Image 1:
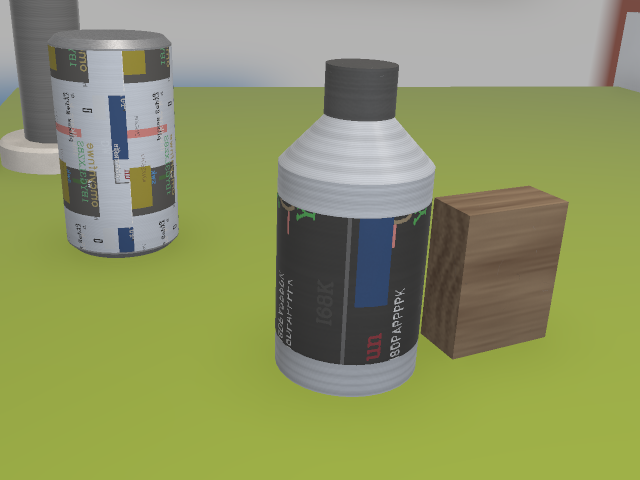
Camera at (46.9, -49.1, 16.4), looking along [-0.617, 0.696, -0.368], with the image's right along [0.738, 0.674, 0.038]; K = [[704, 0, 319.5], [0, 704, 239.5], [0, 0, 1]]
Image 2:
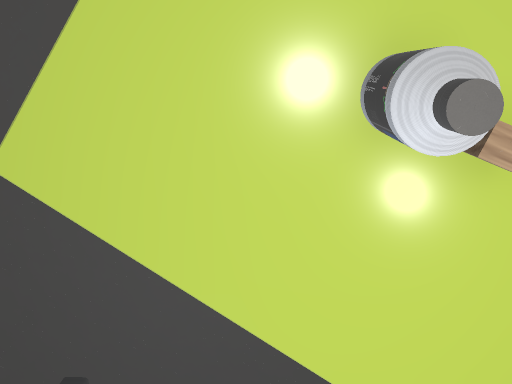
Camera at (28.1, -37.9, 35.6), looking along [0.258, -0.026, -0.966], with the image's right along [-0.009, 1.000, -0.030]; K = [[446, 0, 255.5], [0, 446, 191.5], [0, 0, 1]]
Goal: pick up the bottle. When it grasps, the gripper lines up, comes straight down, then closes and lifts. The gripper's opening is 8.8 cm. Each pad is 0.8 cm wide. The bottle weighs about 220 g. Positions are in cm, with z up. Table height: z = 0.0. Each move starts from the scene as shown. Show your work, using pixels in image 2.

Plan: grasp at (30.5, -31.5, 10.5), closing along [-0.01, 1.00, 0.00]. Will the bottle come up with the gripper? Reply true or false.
Open fingertips: (304, 118) and (465, 118)
Their height above the table: 10.5 cm
Way in: a finger hits the bottle at (484, 132).
Answer: false

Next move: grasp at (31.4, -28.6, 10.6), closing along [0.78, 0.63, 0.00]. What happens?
Open fingertips: (391, 72) and (478, 196)
Their height above the table: 10.6 cm
Way in: clear.
The fingers overlap it by 2.3 cm from their tips.
They meet a corner or a slope.
That's too steep for friction to hold.
Answer: It slips out of the fingers as they lift.
